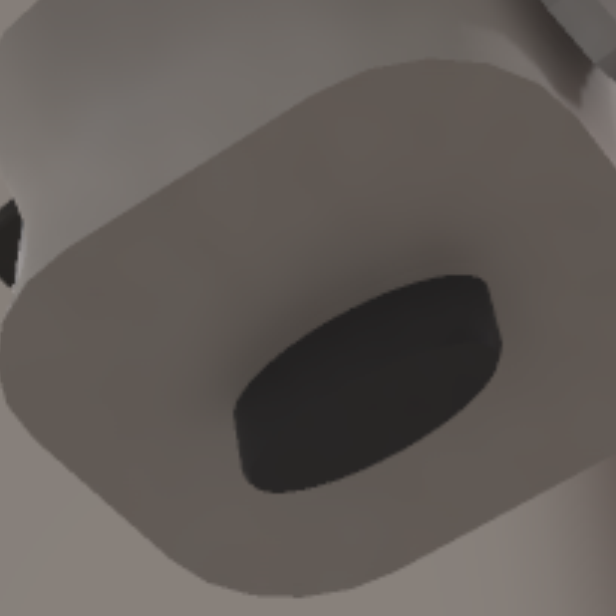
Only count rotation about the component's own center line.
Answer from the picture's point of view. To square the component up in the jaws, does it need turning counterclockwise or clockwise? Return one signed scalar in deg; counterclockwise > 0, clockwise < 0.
8

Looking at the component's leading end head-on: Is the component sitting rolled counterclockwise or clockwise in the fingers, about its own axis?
Clockwise

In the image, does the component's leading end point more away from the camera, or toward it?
Toward

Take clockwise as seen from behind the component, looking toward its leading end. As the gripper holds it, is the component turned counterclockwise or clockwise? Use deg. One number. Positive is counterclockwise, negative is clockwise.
8

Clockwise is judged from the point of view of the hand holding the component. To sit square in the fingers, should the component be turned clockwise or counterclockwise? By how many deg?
8° clockwise
